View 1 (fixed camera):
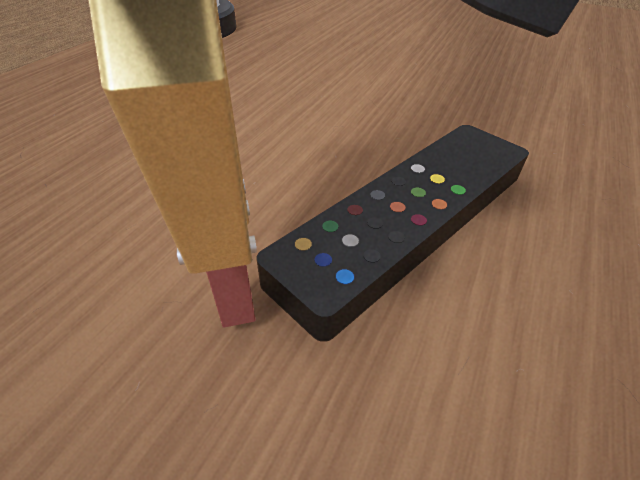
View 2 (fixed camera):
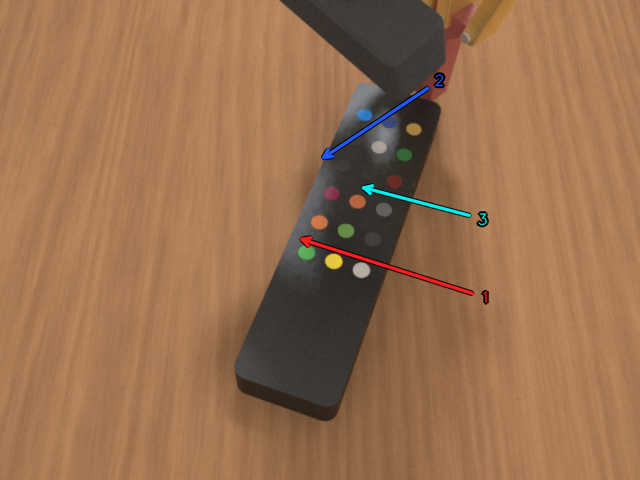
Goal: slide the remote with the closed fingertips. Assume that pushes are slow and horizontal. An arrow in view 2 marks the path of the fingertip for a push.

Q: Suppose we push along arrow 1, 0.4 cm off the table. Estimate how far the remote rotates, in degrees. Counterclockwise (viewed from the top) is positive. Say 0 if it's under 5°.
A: -31
